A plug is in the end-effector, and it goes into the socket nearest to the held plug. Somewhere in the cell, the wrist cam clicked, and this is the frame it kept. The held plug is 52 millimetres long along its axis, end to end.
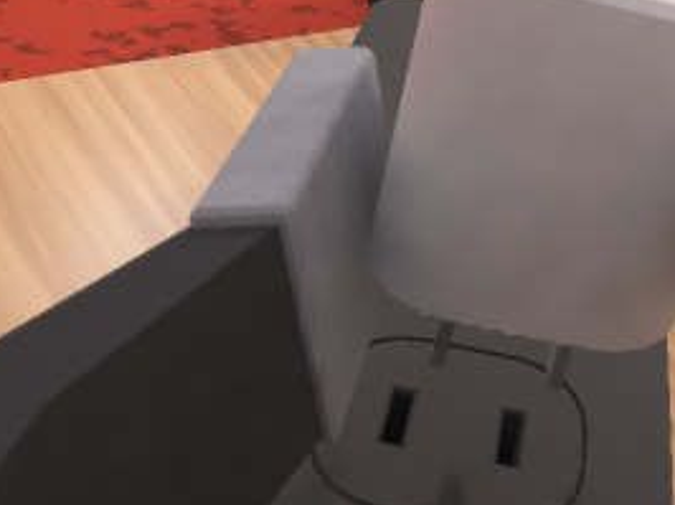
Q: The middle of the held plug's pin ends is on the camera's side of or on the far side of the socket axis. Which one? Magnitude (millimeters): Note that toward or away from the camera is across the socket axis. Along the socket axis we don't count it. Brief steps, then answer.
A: Bottom at (497,358), socket at (454,426)
Gap along the axis ≈ 8.7 mm
Pushed straight in, it lands at (480,416)
Its miss has a component of 15.6 px away from the camera
Scale that way ≈ 7.19 px/mm
Offset = 15.6 / 7.19 = 2.2 mm
Answer: far side, 2.2 mm

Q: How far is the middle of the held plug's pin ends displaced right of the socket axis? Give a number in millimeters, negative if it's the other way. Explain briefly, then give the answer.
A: Bottom at (497,358), socket at (454,426)
Gap along the axis ≈ 8.7 mm
Pushed straight in, it lands at (480,416)
Its miss has a component of 21.9 px right
Scale that way ≈ 8.92 px/mm
Offset = 21.9 / 8.92 = 2.5 mm
Answer: 2.5

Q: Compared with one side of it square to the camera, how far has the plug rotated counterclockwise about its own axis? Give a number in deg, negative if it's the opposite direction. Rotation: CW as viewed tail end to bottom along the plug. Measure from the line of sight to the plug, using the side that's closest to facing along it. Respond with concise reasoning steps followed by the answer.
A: Across its bottom, its midline runs from (433,346) to (560,371)
Square to the camera, that would run from (435,341) to (559,375)
So it's rolled about 5° counterclockwise
Answer: 5
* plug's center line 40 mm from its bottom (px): (589,48)
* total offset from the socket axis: 3.3 mm
